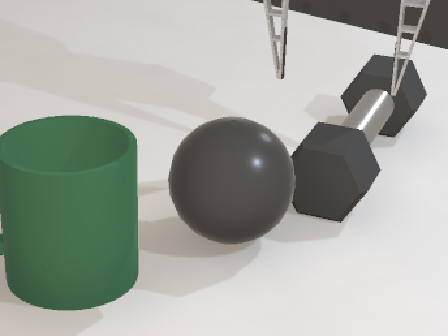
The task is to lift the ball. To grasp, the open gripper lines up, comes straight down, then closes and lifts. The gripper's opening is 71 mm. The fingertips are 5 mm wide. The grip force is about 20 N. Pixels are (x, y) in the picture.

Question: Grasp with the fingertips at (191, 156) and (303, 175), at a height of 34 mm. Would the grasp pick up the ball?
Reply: No
